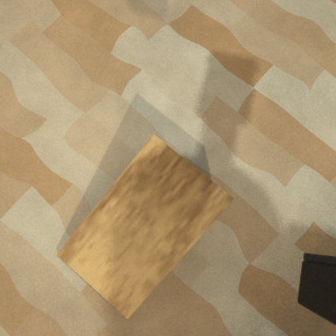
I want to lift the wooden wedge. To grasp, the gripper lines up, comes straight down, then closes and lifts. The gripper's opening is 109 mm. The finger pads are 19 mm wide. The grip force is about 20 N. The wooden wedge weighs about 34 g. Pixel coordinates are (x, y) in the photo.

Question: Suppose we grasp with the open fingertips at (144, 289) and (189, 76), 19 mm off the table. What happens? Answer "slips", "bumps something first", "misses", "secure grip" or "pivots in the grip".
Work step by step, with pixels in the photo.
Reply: Way in: clear.
The fingers overlap it by 9 mm from their tips.
They meet a corner or a slope.
That's too steep for friction to hold.
Answer: slips
